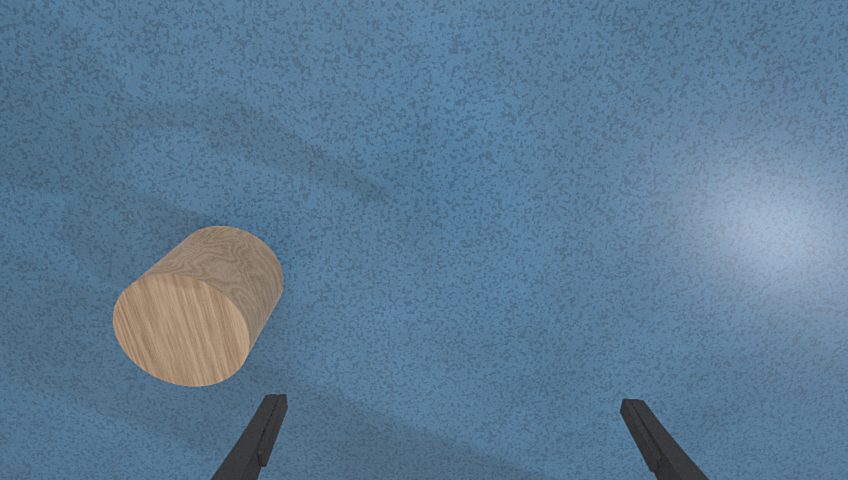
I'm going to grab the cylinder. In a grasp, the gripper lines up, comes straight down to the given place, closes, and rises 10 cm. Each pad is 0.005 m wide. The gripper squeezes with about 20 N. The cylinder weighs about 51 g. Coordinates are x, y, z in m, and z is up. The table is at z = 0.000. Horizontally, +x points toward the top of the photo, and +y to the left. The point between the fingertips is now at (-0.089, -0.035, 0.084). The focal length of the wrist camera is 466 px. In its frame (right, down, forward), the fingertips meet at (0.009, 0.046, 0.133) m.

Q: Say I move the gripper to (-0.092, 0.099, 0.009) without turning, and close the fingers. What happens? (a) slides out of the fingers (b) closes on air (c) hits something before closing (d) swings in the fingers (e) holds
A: c

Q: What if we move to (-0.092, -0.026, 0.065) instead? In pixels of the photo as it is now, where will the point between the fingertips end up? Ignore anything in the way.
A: (421, 367)

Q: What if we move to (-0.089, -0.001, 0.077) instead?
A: (340, 385)

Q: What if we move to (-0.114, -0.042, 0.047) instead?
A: (465, 382)

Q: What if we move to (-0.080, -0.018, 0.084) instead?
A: (394, 376)

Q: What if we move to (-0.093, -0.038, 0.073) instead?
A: (462, 387)

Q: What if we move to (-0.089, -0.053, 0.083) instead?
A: (515, 398)

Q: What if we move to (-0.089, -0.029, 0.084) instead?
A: (433, 402)
